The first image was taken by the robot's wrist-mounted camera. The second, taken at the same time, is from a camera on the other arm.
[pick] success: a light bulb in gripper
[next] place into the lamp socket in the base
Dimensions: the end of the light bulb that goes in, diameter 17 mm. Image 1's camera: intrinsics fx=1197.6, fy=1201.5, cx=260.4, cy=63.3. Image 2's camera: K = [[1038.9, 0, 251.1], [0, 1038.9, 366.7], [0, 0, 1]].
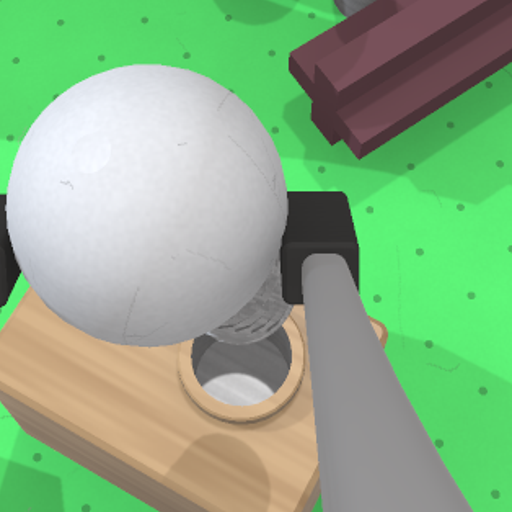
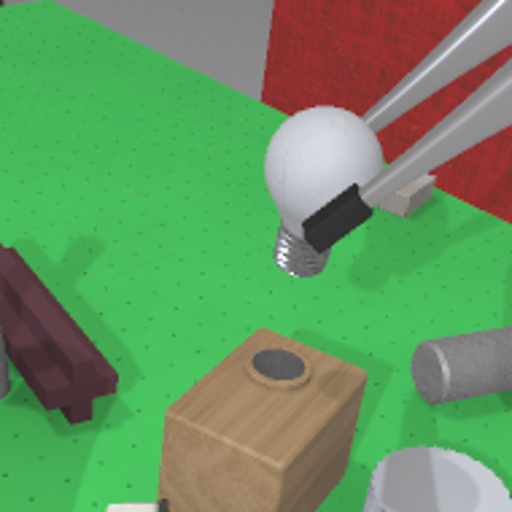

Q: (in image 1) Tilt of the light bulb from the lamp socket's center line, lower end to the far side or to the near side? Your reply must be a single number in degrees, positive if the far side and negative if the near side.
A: 1
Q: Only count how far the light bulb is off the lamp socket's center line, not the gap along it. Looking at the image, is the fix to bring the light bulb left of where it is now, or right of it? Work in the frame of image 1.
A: The fix is to bring it left.
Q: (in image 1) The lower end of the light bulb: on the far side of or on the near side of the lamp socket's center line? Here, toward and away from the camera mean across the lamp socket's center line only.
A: near side
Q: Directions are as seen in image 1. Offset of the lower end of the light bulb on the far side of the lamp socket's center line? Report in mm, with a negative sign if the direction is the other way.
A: -1.1
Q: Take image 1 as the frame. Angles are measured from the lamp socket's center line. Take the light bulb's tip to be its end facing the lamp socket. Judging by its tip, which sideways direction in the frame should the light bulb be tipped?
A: Left
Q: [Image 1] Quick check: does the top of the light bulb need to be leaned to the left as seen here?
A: No.
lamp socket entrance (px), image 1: (241, 354)
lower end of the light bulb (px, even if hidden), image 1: (244, 288)
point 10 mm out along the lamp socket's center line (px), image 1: (240, 338)
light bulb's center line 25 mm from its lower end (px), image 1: (183, 235)
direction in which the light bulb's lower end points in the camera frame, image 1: [0.29, 0.43, 0.85]
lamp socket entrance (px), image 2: (278, 364)
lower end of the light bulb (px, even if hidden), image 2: (299, 258)
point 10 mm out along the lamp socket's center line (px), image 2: (282, 339)
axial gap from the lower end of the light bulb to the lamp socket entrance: 39.2 mm
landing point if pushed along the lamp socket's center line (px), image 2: (281, 363)
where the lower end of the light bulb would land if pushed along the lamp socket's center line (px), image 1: (246, 360)
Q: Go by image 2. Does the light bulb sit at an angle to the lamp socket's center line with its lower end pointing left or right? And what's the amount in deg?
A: 4° left
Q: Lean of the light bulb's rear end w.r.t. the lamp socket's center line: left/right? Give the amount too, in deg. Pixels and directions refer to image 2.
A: 4° right
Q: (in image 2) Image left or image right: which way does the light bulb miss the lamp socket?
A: Image right
